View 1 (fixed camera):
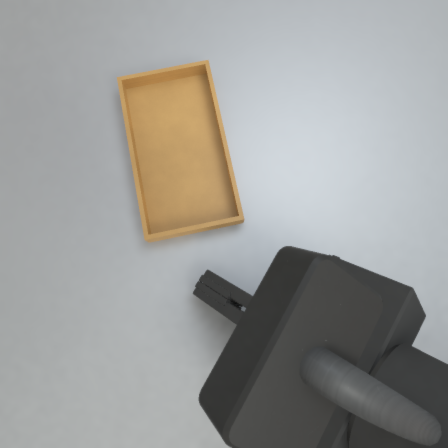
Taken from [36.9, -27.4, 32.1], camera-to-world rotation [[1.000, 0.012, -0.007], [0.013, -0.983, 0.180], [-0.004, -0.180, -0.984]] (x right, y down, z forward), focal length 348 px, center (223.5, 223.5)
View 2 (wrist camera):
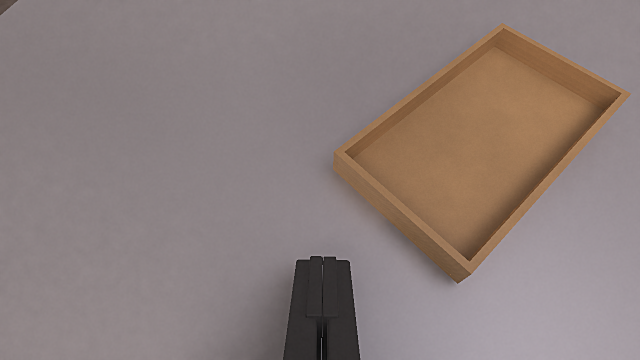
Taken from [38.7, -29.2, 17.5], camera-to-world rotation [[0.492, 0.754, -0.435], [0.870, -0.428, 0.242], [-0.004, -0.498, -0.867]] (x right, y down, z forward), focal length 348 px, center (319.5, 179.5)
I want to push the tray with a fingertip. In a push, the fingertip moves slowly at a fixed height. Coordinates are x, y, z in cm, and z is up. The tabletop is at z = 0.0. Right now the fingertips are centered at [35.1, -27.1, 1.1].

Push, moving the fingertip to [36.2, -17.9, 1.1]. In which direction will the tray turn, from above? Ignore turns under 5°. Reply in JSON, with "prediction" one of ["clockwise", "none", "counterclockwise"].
{"prediction": "counterclockwise"}
